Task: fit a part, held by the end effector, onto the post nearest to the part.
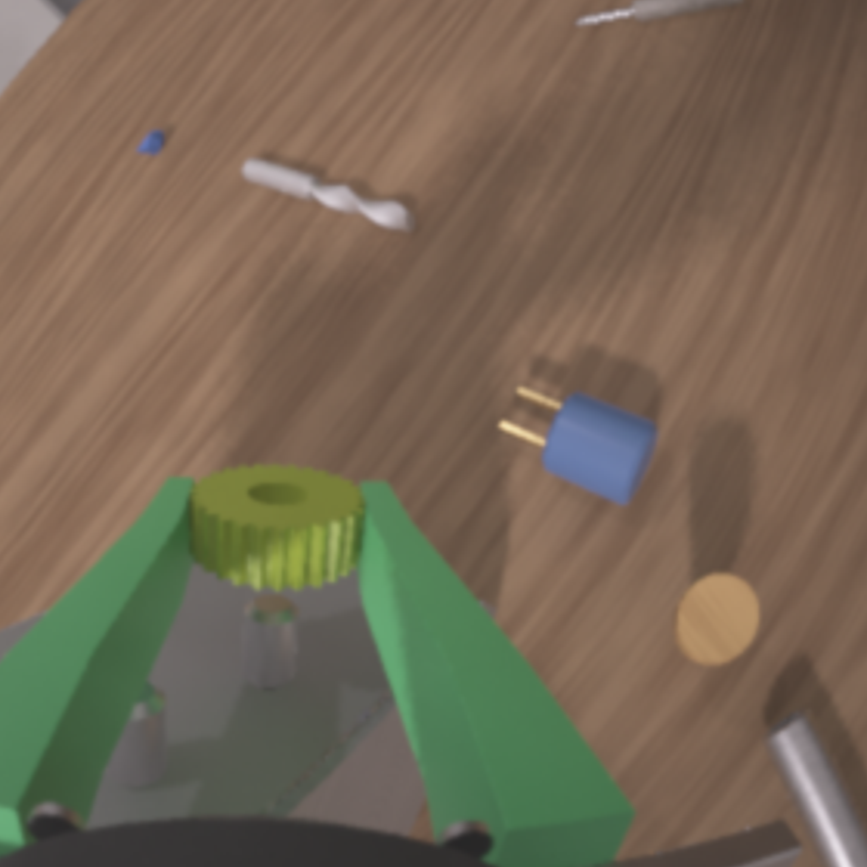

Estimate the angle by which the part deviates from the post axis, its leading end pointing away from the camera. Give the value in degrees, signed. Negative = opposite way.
0
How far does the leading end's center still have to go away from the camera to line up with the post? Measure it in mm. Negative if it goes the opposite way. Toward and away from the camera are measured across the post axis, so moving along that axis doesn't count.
-0.2
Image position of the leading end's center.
[275, 548]
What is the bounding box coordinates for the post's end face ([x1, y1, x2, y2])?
[253, 593, 290, 612]
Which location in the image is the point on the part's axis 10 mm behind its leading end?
[277, 506]
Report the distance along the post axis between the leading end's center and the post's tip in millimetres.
13.6 mm
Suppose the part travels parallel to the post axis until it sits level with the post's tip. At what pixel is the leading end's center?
[272, 602]
